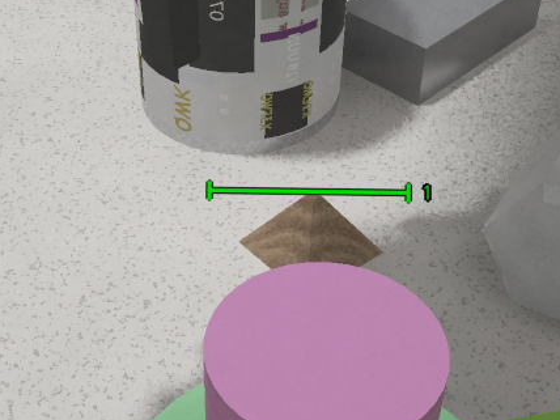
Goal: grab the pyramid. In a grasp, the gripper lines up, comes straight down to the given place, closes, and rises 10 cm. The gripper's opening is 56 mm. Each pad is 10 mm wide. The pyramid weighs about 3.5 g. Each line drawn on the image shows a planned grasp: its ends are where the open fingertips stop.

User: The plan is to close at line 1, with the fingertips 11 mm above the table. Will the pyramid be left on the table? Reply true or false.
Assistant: true
